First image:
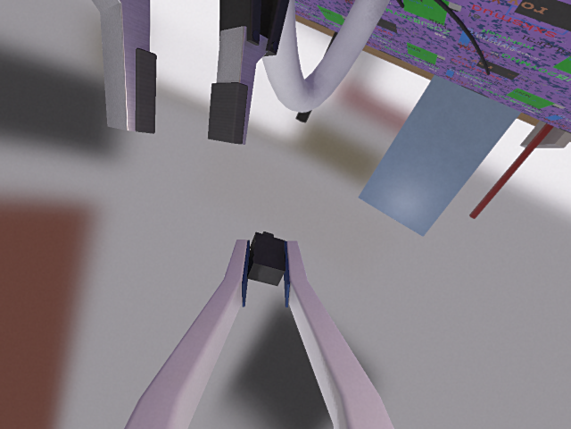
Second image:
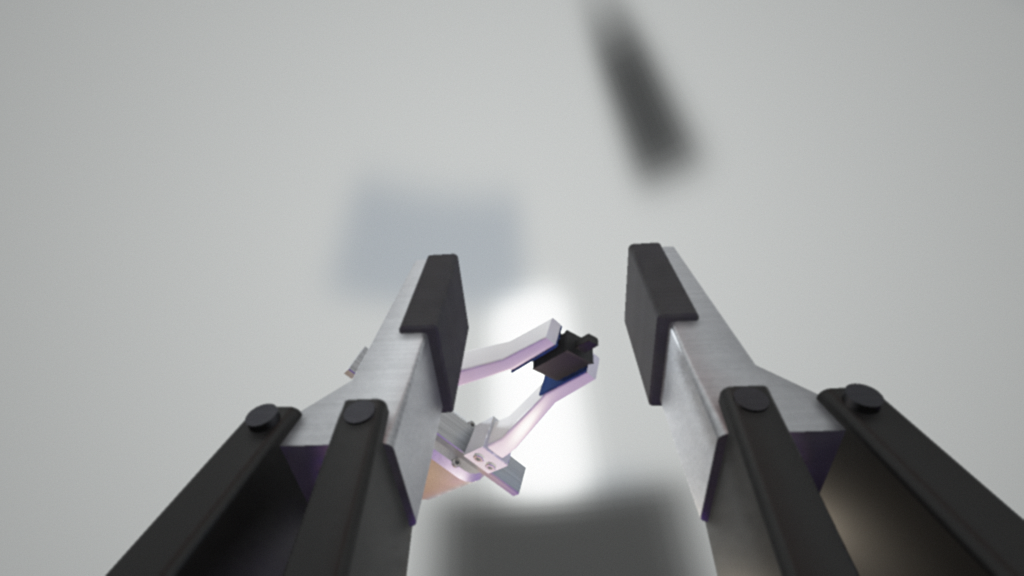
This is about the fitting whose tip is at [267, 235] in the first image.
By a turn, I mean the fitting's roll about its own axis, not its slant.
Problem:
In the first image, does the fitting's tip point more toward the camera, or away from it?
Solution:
Away

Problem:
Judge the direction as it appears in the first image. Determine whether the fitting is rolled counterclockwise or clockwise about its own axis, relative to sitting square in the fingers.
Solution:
Clockwise

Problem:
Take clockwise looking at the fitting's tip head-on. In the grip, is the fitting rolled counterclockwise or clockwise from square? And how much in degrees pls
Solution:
18° counterclockwise

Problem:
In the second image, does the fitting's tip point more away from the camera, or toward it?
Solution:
Toward
